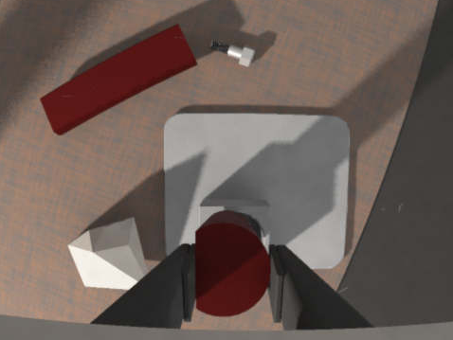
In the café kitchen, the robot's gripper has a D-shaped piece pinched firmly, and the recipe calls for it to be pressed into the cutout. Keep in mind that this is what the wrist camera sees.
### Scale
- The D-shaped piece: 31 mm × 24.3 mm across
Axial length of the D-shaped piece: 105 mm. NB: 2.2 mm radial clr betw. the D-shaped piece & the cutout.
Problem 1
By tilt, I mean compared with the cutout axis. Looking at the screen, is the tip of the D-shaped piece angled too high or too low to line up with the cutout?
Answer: Too low
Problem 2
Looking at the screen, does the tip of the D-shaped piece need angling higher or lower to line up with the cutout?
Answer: Higher
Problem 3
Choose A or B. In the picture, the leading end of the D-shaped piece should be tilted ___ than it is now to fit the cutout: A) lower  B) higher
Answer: B
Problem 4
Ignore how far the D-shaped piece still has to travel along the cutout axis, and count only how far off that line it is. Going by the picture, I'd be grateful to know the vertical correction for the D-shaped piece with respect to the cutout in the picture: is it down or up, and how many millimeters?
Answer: Down, 3.9 mm
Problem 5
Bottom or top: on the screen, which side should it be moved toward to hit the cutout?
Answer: bottom
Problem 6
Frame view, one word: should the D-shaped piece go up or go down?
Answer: down
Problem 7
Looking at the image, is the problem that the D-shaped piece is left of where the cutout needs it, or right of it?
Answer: It's left of it.
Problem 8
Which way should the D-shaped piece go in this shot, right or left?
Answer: It should go right.
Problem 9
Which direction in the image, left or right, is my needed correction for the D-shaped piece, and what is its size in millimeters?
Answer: Right, 4.6 mm
